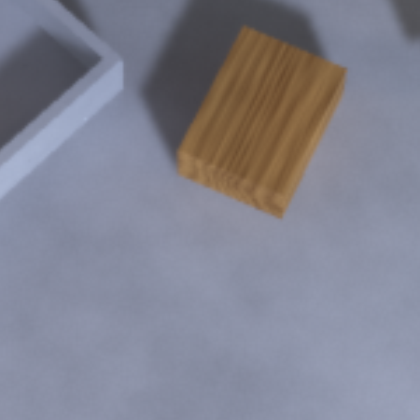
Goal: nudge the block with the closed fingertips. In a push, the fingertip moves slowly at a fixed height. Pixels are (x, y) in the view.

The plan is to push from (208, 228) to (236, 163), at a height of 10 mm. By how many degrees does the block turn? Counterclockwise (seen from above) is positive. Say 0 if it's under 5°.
0
